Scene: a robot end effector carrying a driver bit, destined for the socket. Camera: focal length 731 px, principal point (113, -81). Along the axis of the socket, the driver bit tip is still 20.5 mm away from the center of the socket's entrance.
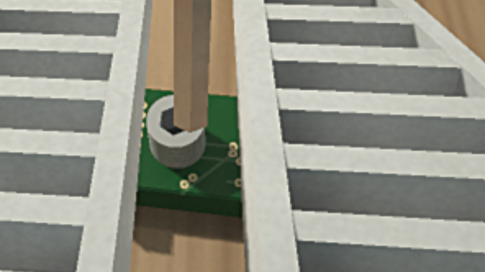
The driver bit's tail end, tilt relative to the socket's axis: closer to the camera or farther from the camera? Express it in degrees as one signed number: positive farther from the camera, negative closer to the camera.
12

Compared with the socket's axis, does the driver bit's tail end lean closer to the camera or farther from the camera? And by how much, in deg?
12 degrees farther

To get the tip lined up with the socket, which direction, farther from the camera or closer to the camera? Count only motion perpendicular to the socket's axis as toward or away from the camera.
Farther

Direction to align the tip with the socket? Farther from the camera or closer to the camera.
Farther

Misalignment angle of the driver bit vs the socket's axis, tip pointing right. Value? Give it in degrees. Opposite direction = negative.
-4

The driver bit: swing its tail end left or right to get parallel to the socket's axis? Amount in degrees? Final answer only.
4 degrees left
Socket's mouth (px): (175, 120)
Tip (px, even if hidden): (190, 119)
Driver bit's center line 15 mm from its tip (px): (191, 60)
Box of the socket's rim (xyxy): [159, 106, 190, 134]
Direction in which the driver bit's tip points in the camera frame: [0.04, 0.85, 0.53]
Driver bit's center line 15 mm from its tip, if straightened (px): (186, 74)
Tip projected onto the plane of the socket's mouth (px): (194, 171)
